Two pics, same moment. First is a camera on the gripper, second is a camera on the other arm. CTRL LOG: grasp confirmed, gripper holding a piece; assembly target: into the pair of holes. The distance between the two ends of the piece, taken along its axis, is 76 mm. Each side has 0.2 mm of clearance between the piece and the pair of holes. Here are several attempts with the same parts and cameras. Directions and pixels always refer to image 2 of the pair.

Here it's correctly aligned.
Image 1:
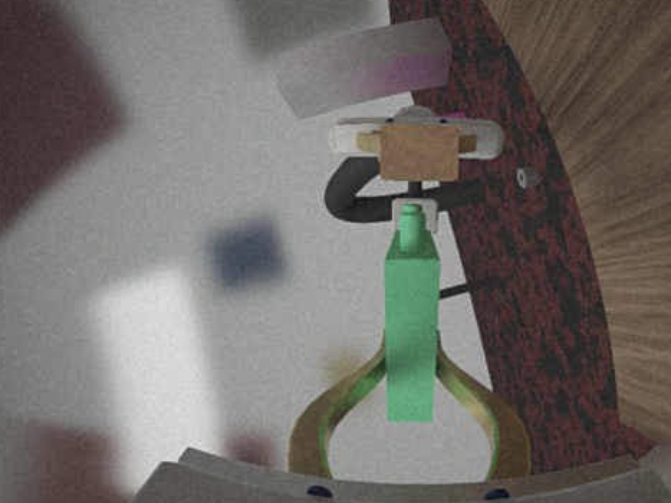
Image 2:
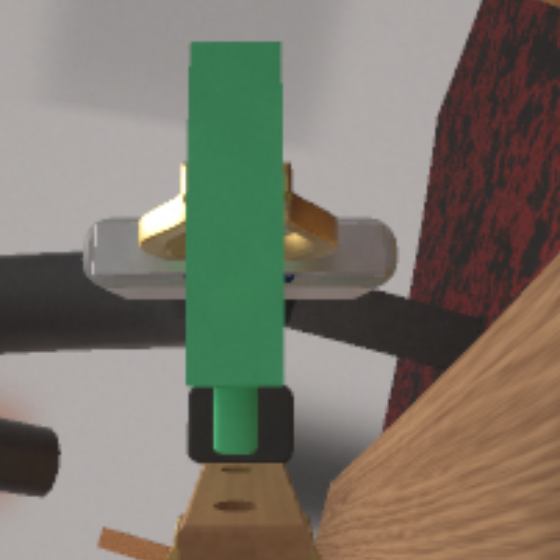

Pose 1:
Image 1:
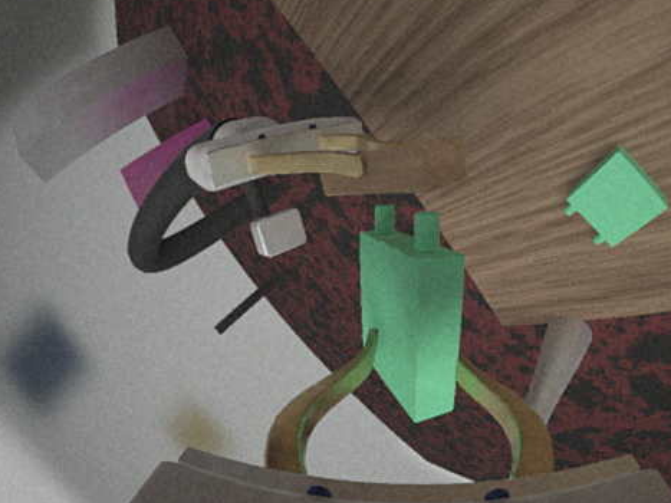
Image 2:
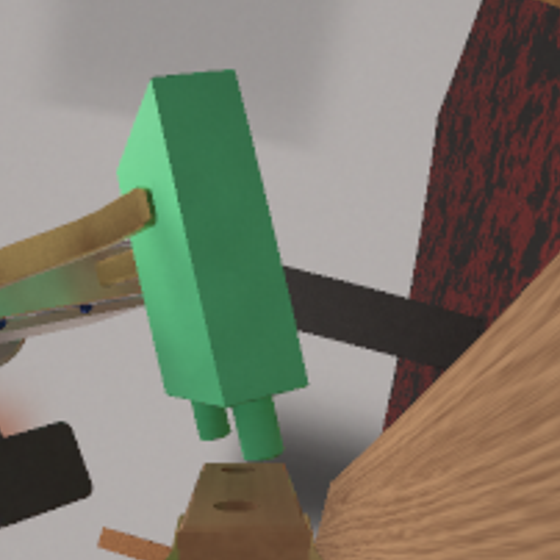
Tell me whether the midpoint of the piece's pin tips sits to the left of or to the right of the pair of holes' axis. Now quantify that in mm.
right, 0.1 mm
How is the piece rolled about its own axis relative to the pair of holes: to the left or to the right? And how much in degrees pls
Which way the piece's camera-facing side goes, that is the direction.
right, 17.6°
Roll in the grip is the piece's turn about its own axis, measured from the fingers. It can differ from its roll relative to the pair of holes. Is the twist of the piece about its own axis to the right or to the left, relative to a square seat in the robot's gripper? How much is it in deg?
left, 26.7°
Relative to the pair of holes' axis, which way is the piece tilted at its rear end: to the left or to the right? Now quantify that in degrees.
left, 12.8°
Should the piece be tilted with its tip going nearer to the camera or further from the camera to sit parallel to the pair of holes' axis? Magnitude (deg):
nearer, 2.5°
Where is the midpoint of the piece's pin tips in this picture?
(237, 445)
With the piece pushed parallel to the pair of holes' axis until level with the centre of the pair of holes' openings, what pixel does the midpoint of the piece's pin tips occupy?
(237, 478)
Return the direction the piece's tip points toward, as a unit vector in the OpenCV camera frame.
[0.22, 0.97, 0.08]
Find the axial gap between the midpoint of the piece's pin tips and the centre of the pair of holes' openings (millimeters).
7.7 mm

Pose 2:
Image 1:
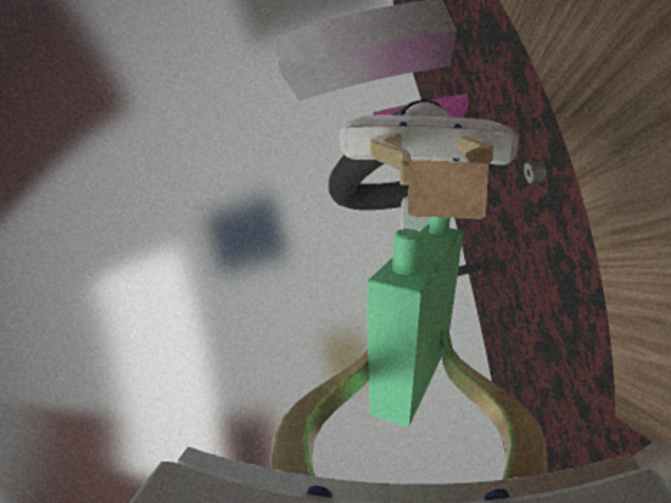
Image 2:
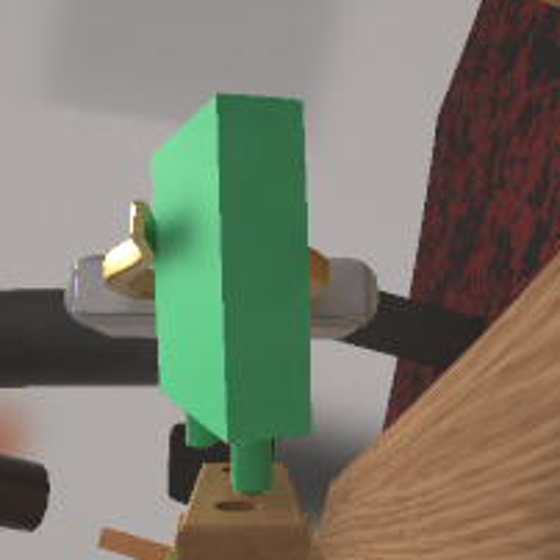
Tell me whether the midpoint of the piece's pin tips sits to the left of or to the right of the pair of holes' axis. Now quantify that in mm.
left, 2.8 mm
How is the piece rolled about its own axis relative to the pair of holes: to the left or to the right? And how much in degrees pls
right, 19.4°
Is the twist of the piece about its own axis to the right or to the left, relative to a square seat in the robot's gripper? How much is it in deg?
right, 19.7°
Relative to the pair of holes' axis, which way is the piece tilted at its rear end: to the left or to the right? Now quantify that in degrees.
left, 1.9°
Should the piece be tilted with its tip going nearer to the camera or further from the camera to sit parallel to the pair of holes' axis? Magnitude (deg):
nearer, 7.3°
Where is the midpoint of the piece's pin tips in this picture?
(224, 463)
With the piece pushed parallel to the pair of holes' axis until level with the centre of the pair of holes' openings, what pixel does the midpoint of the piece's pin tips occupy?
(224, 477)
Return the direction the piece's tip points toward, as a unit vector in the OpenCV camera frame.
[0.03, 0.99, 0.17]
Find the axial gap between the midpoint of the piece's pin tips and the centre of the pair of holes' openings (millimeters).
3.3 mm

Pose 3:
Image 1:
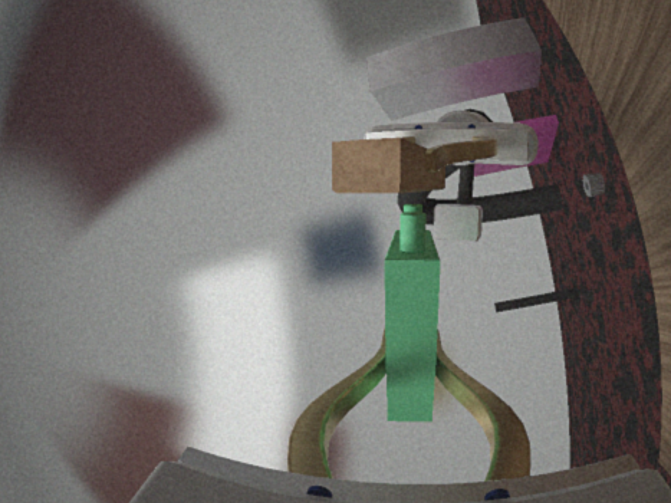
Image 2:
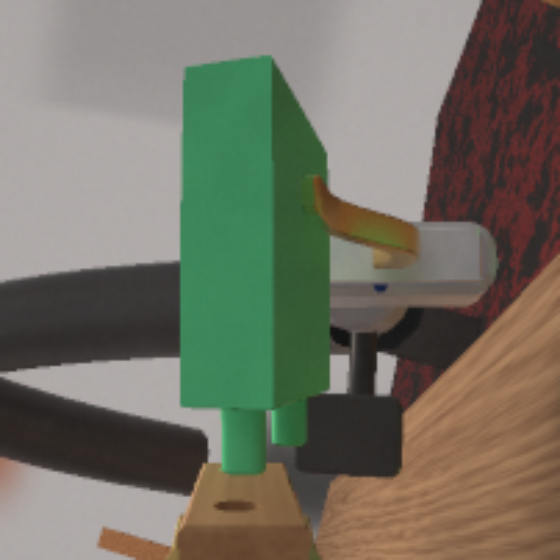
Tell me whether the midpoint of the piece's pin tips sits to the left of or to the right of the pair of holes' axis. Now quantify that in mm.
right, 7.0 mm
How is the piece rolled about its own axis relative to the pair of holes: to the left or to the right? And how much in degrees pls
left, 17.1°
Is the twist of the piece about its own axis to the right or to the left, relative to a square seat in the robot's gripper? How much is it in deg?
0.0°
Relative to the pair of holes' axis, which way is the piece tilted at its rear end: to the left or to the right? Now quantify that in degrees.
0.0°
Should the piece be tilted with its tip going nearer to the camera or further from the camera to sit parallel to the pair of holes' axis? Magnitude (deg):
0.0°
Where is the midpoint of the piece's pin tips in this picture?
(269, 456)
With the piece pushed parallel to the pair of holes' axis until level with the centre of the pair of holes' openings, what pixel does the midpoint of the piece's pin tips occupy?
(269, 485)
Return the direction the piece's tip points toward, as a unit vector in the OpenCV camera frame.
[0.00, 1.00, 0.04]
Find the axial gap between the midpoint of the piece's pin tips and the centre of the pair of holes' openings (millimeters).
6.5 mm

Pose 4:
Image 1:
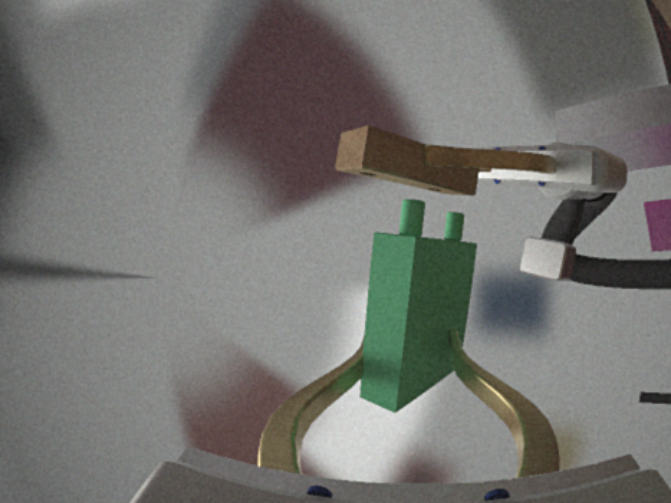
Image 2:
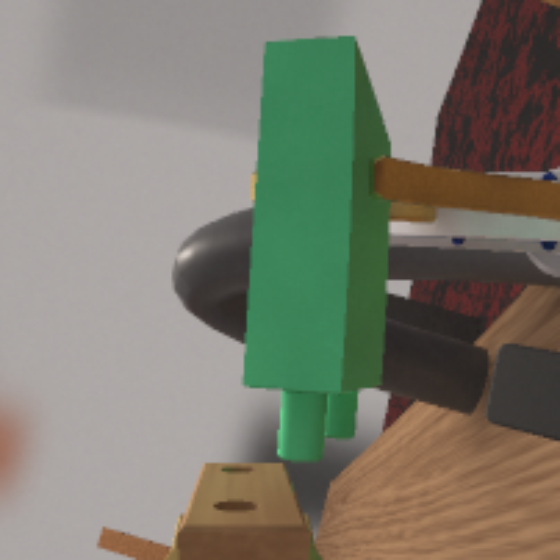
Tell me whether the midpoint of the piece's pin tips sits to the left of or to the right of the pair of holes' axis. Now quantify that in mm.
right, 18.2 mm
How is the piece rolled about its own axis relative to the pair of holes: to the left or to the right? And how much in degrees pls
left, 19.1°
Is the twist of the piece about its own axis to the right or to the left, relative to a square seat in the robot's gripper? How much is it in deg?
right, 30.9°
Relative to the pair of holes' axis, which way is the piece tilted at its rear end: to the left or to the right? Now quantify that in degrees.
right, 3.7°
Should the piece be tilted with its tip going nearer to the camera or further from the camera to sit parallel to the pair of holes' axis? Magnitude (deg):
further, 0.3°
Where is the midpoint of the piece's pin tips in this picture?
(321, 446)
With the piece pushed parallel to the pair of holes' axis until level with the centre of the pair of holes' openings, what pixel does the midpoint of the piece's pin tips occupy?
(320, 489)
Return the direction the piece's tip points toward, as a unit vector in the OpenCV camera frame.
[-0.06, 1.00, 0.04]
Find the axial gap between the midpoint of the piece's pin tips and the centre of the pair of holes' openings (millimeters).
9.2 mm

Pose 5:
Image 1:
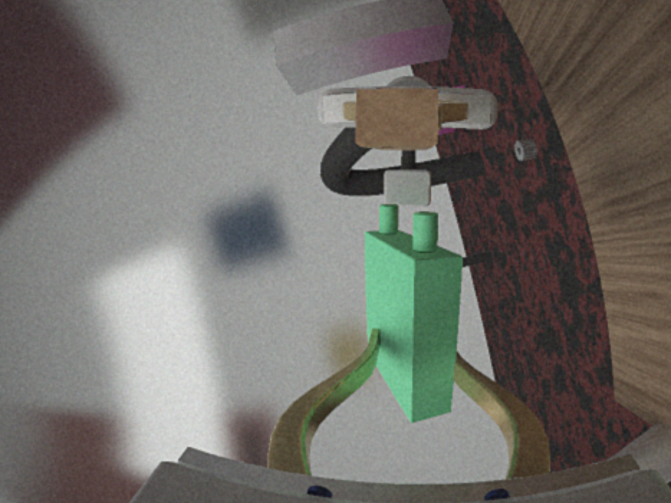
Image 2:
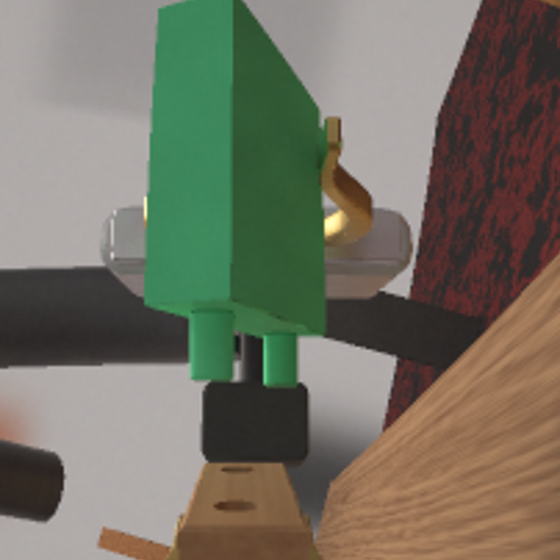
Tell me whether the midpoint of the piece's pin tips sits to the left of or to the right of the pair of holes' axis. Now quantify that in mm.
right, 3.1 mm
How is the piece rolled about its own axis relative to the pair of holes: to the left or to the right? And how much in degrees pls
left, 22.9°
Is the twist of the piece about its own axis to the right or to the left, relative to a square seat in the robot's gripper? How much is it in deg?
left, 22.9°
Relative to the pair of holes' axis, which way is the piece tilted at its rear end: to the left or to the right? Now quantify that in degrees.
right, 0.1°
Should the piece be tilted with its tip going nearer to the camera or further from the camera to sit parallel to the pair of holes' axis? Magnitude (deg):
further, 4.7°
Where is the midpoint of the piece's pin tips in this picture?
(251, 383)
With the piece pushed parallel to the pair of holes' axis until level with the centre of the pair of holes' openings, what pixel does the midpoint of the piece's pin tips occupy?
(251, 488)
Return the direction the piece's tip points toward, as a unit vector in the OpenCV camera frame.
[0.00, 1.00, -0.04]
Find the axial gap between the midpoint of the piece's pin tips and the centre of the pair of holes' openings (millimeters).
22.4 mm
